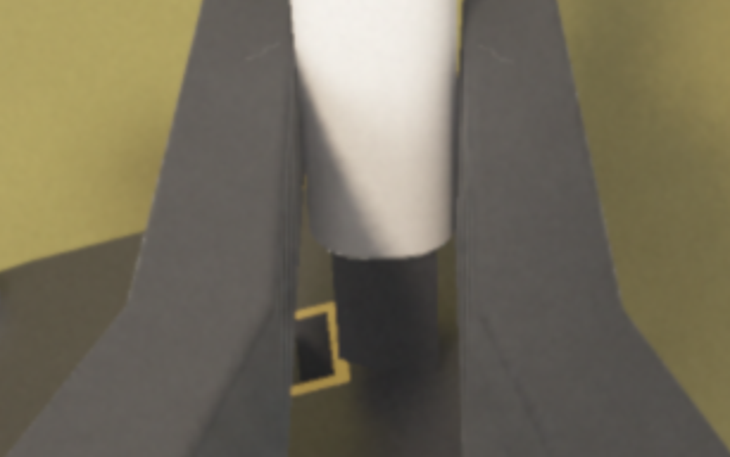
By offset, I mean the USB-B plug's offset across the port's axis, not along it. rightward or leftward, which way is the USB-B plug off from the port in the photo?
rightward
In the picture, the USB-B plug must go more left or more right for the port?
More left
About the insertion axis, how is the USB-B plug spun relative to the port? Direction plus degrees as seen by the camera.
CW 7°
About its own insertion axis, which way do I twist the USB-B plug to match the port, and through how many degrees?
Counterclockwise, through 7 degrees.
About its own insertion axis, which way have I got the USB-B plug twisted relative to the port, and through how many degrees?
Clockwise, through 7 degrees.
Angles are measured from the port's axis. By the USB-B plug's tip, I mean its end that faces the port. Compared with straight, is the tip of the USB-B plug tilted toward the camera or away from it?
The tip is tilted 11° away from the camera.
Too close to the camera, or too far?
Too close.
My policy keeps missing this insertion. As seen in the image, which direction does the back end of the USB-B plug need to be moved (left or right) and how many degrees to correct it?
Left, 10 degrees
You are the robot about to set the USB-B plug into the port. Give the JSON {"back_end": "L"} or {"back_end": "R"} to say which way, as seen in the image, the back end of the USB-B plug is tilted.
{"back_end": "R"}
